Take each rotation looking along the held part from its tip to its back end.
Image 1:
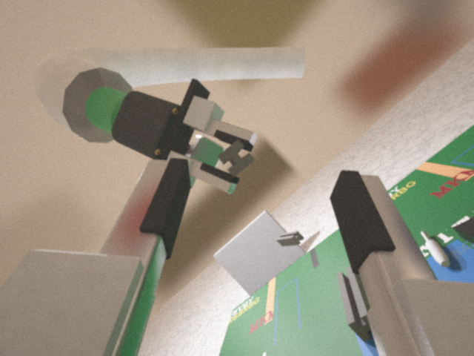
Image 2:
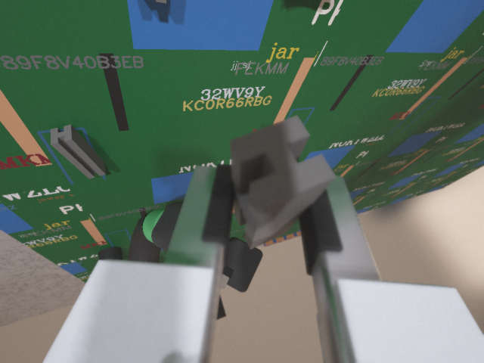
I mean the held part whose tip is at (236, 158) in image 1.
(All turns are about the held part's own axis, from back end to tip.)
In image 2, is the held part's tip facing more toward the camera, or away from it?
away
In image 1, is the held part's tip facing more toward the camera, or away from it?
toward
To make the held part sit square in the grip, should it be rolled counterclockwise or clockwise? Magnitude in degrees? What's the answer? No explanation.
counterclockwise, 28 deg
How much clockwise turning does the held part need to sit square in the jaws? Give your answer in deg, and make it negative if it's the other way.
-28
